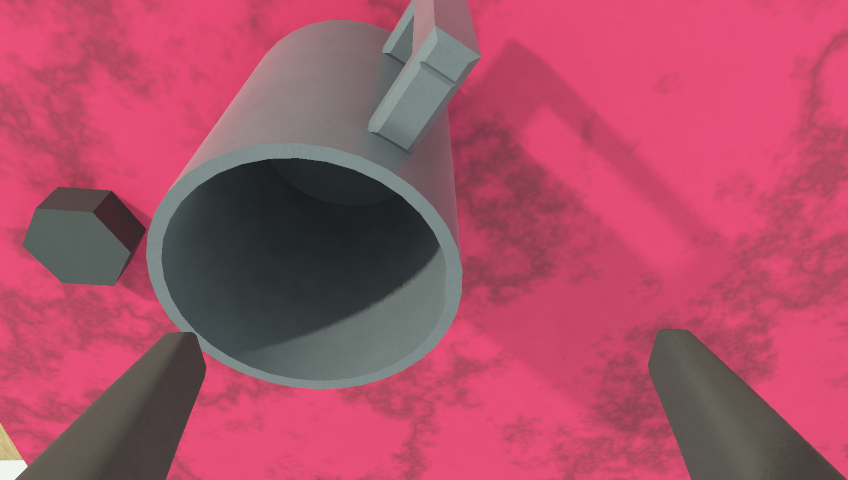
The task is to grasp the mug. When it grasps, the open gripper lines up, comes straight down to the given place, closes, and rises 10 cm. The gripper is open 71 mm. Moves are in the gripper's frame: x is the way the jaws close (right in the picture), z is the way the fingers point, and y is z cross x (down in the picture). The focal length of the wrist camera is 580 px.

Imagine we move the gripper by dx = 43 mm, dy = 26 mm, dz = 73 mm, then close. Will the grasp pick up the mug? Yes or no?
No

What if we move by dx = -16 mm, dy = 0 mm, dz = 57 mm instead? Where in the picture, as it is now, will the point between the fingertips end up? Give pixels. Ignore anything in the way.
(356, 176)

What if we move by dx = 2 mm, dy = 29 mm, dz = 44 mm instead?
(433, 304)
